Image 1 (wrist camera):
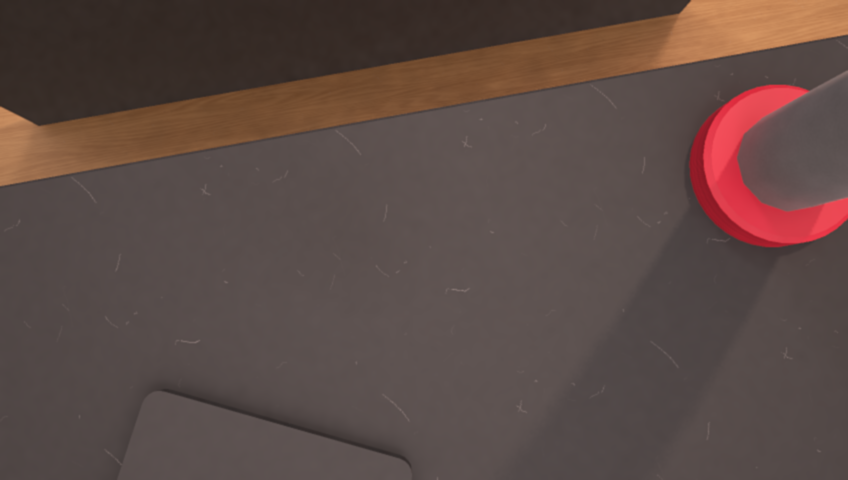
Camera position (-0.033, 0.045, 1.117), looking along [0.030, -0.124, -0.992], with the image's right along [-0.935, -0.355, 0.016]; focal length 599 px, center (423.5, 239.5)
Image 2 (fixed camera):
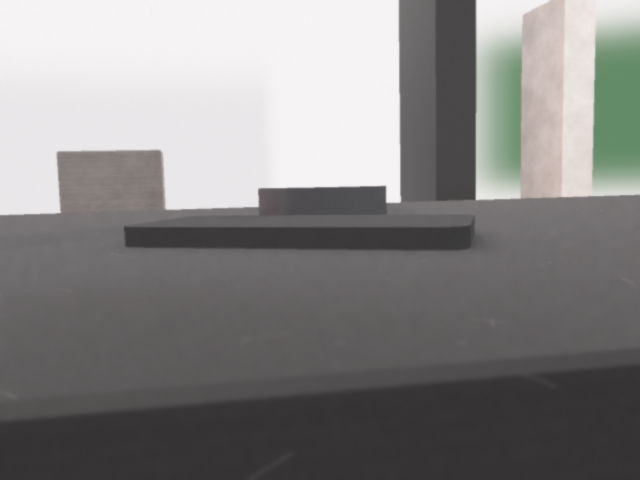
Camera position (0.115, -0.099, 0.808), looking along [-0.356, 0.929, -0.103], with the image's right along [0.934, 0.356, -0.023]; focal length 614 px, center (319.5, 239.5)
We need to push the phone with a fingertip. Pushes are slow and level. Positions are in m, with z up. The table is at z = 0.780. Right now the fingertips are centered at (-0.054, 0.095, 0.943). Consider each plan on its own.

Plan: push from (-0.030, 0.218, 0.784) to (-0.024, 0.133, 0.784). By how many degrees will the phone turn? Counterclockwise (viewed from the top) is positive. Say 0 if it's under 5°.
38

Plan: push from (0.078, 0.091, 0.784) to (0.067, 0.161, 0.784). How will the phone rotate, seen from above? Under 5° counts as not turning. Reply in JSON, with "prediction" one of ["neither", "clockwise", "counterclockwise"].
{"prediction": "counterclockwise"}

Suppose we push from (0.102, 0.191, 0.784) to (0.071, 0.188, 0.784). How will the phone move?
It slides along with almost no turn.
